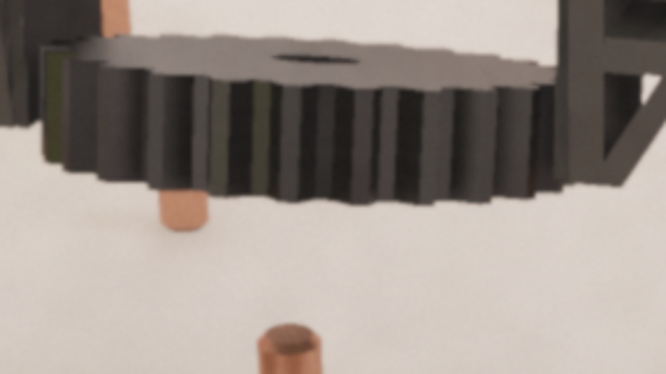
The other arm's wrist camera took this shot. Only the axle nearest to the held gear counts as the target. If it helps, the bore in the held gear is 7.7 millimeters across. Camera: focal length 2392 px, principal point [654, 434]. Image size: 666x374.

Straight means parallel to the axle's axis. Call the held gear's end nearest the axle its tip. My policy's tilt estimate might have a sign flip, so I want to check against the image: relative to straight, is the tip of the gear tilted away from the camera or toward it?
The tip is tilted toward the camera.

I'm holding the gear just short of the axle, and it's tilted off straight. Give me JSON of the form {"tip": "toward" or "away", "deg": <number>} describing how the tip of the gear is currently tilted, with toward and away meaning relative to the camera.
{"tip": "toward", "deg": 14}

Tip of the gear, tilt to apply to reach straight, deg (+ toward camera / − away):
-14°

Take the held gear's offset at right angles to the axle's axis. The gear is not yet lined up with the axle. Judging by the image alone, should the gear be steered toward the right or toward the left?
Toward the left

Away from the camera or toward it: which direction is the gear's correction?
Toward the camera.

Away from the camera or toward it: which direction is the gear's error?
Away from the camera.

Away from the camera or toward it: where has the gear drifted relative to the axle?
Away from it

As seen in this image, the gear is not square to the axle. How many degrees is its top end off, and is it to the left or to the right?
4 degrees, to the right

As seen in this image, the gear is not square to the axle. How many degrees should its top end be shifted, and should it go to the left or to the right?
4 degrees, to the left

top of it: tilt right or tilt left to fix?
left
